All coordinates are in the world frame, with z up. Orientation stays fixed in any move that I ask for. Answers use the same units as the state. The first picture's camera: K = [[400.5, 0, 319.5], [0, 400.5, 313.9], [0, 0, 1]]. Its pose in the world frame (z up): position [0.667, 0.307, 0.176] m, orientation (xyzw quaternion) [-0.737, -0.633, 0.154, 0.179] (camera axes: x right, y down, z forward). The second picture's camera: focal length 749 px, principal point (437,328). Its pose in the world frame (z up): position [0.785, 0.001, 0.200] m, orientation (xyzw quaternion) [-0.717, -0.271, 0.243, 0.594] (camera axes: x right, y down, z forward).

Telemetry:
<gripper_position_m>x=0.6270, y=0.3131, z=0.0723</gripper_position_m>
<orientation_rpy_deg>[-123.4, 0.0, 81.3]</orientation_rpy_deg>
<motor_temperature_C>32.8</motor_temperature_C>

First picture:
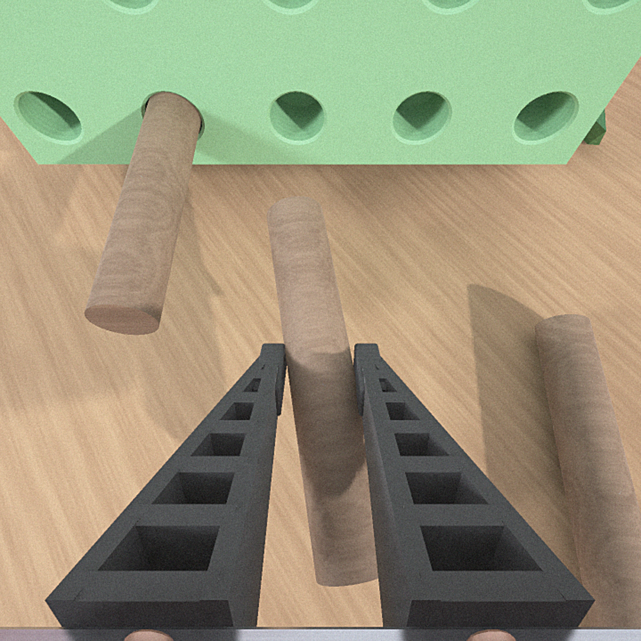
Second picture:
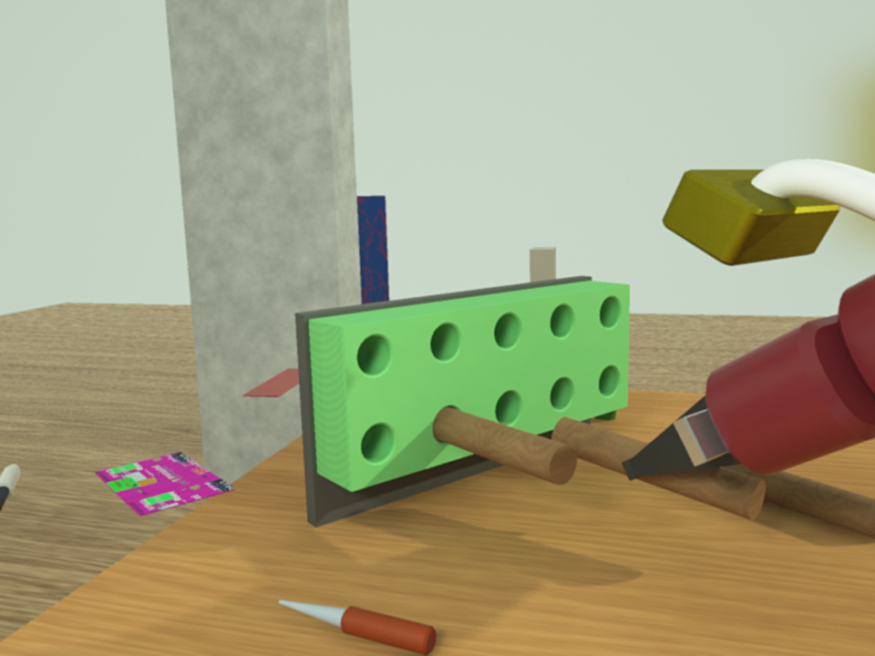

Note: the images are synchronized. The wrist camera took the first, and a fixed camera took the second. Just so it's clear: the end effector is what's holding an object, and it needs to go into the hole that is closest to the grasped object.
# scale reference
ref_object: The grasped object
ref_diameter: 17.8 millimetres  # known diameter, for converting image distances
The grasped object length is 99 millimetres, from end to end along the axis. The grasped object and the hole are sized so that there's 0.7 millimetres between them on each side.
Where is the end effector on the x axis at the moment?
0.6270
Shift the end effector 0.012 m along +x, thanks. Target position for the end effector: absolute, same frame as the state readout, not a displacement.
x=0.6390, y=0.3131, z=0.0723
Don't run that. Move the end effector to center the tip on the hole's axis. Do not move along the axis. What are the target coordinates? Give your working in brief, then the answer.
Now at x=0.6270, y=0.3131, z=0.0723
Move by x=0.0000, y=0.0000, z=0.0051
x: 0.6270 + 0.0000 = 0.6270
y: 0.3131 + 0.0000 = 0.3131
z: 0.0723 + 0.0051 = 0.0774
Answer: x=0.6270, y=0.3131, z=0.0774
